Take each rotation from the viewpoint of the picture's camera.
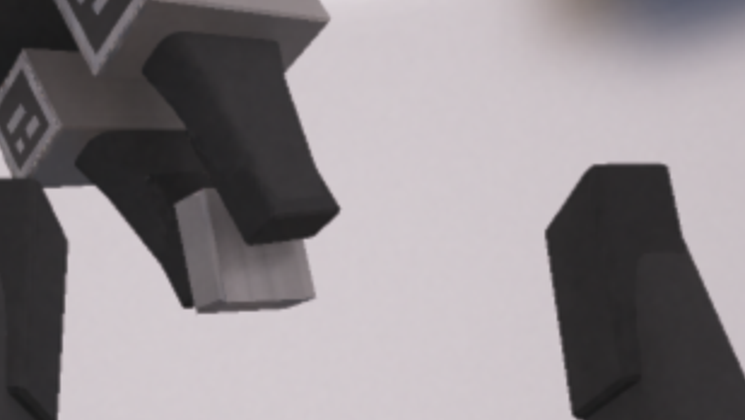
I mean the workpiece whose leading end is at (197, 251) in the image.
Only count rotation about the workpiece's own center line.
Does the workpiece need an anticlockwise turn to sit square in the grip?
yes
